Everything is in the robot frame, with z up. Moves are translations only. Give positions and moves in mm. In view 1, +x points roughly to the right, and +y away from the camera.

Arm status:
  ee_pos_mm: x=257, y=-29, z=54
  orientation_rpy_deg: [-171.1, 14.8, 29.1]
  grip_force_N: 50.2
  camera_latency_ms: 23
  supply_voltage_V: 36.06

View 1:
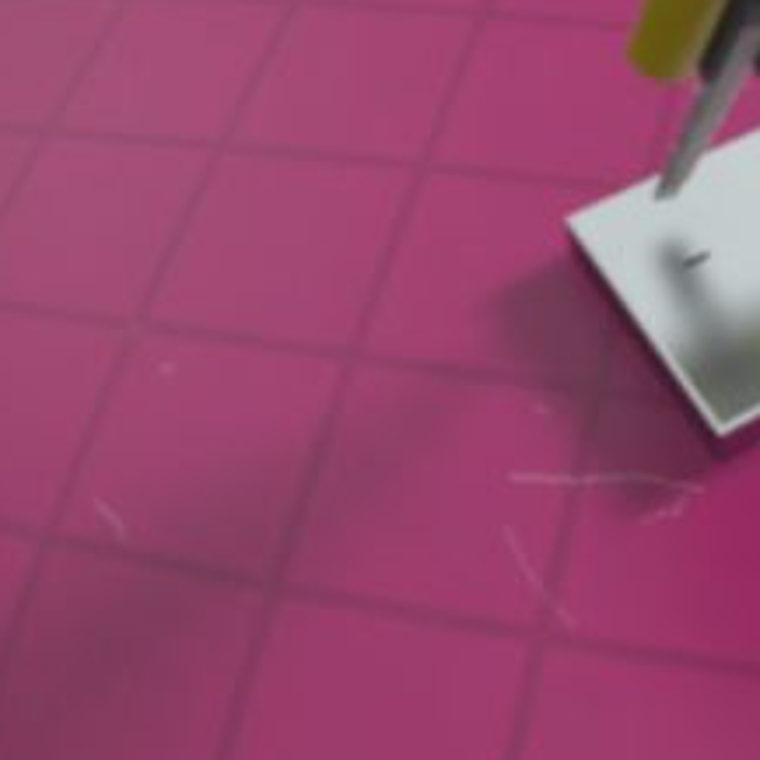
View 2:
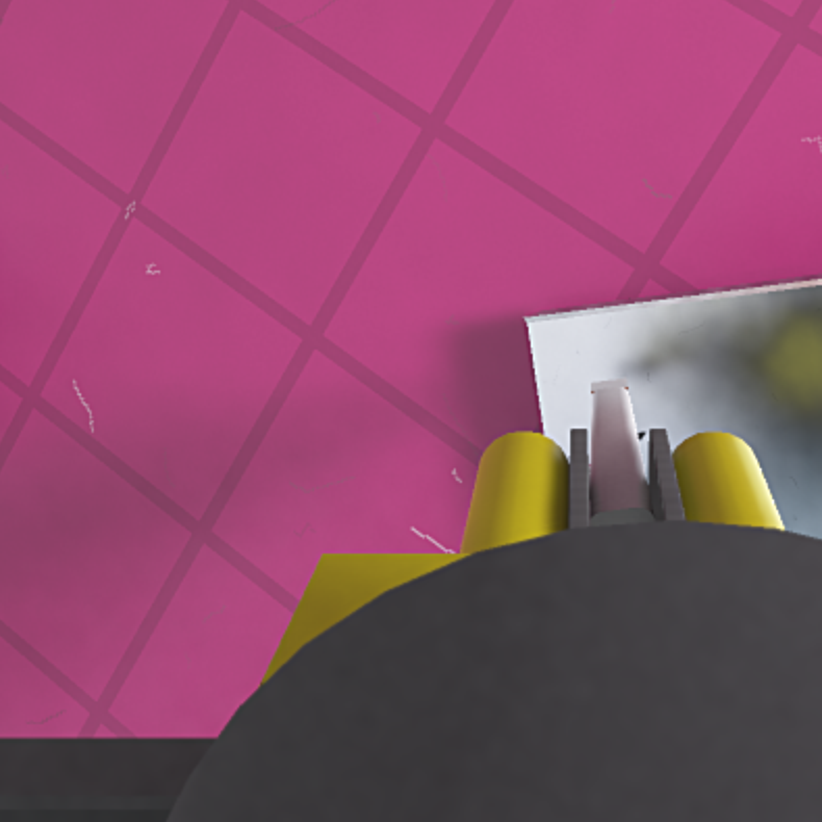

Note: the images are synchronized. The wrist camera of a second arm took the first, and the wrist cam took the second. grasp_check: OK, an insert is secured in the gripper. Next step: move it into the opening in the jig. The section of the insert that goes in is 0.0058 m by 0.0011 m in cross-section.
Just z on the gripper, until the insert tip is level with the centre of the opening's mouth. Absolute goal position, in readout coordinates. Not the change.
x=257, y=-29, z=47
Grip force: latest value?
50.2 N
